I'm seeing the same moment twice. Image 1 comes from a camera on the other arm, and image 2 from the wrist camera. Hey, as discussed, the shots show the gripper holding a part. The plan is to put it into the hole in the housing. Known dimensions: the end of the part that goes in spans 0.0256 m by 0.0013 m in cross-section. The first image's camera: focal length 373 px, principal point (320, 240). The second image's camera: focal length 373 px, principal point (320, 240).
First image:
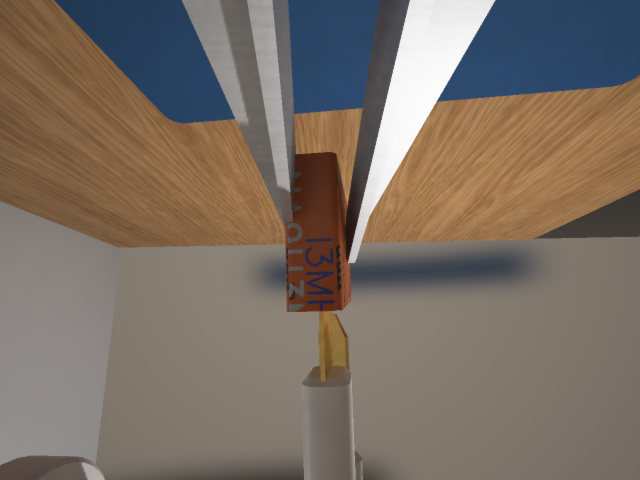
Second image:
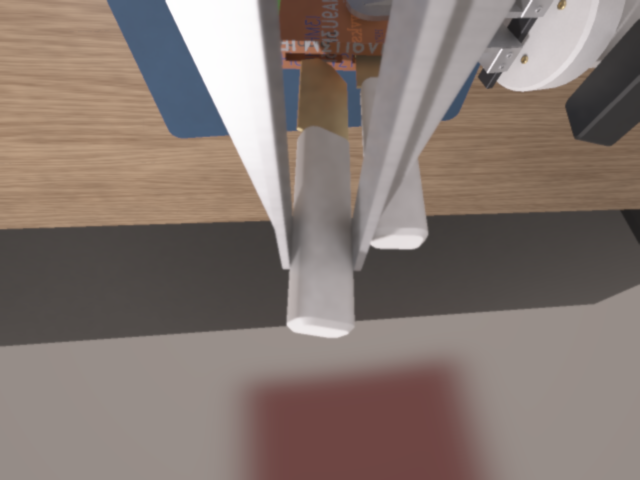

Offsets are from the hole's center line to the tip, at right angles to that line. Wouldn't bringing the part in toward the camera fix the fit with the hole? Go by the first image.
No

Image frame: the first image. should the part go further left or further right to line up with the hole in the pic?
further right

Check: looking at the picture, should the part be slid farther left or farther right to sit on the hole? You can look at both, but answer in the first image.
Farther right

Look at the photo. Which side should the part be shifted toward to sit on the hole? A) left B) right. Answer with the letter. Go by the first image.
B
